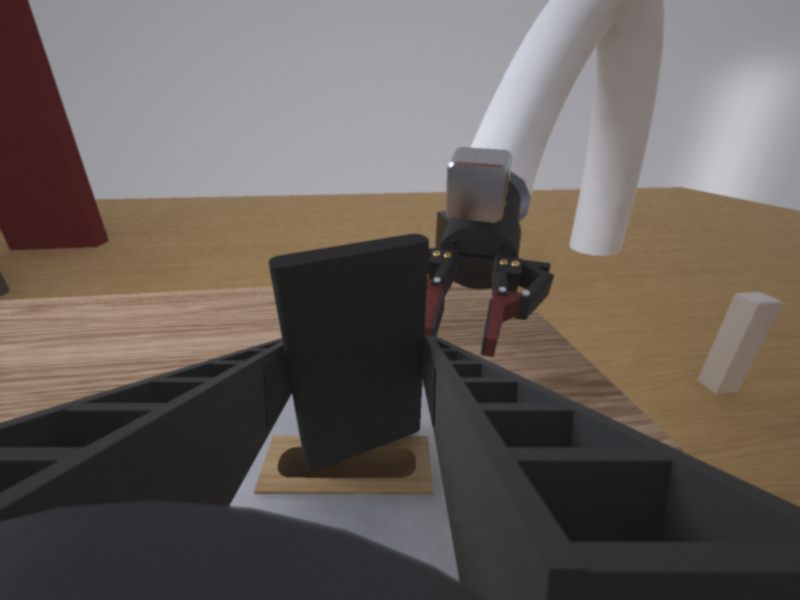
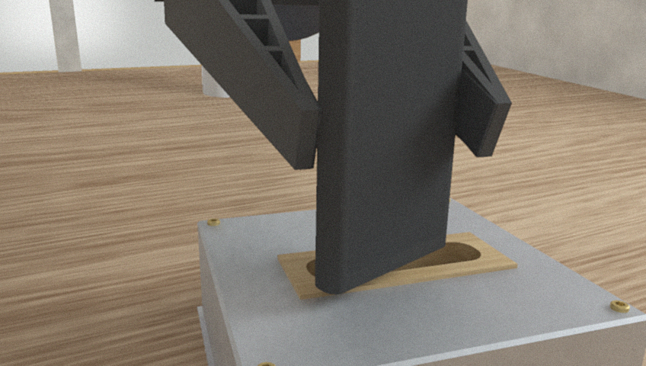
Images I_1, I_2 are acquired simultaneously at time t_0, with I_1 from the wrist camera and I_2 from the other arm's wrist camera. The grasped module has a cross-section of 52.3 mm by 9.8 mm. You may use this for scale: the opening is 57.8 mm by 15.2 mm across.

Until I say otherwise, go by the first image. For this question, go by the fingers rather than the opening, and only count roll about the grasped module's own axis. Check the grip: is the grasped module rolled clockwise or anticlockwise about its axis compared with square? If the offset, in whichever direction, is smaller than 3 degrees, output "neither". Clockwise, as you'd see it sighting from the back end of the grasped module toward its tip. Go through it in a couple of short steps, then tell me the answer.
Across its tip, its midline runs from [305, 465] to [418, 422]
Square in the fingers, that would run from [304, 442] to [425, 442]
So it's rolled about 26° anticlockwise
Final answer: anticlockwise
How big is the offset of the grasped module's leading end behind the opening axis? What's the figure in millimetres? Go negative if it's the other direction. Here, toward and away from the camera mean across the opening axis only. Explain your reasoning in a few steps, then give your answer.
The first image: tip at [365, 442], opening at [347, 461]
The second image: tip at [385, 263], opening at [396, 259]
Let g be the gap along the axis, d the offset away from the first image's camera, and s the offset to the right in the first image
s ≈ 8.0 mm
In the first image it looks 6.6 mm out along the axis: 0.62 g + 0.79 d - 0.03 s = 6.6
In the second image it looks -1.3 mm out along the axis: 0.91 g - 0.34 d - 0.24 s = -1.3
Solving: g = 3.0 mm, d = 6.3 mm
Final answer: 6.3
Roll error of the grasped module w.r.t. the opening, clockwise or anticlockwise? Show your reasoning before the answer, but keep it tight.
Across its tip, its midline runs from [305, 465] to [418, 422]
Matched to the opening, that would run from [304, 442] to [425, 442]
So it's rolled about 26° anticlockwise
Final answer: anticlockwise
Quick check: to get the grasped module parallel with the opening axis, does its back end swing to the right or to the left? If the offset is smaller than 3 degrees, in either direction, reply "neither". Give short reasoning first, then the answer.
Tip at [365, 442]
50 mm back along its center line: [359, 349]
If it were straight, that would be at [360, 349]
The difference has a component of 0.6 px to the left
At about 2.74 px/mm, that's 0.6 / 2.74 = 0.2 mm
Its back end leans asin(0.2 / 50) = 0° that way
Final answer: neither
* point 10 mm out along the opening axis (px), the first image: [345, 445]
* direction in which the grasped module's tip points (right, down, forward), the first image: [0.00, 0.86, 0.51]
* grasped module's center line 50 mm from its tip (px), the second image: [395, 93]
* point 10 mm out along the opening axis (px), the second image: [397, 229]
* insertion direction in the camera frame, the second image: [-0.01, 0.96, 0.29]
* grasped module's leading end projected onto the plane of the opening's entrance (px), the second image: [385, 272]
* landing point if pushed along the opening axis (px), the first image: [365, 447]
